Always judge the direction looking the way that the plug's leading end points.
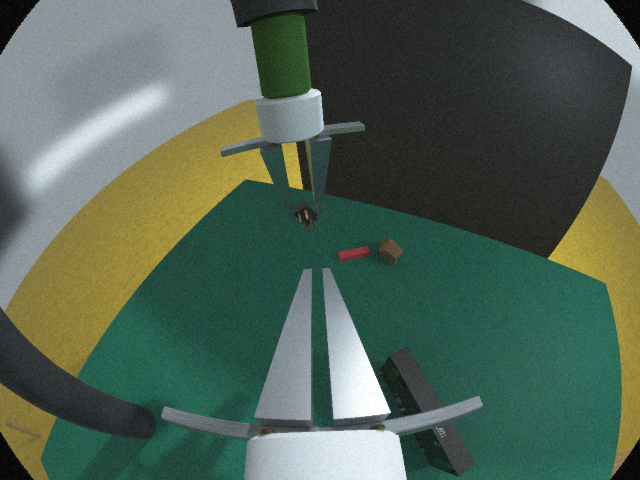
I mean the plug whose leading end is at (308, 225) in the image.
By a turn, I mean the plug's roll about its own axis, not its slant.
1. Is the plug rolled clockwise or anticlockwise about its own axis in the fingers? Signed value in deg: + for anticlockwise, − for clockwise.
-22.8
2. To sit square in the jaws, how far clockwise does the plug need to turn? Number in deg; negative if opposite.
-22.8
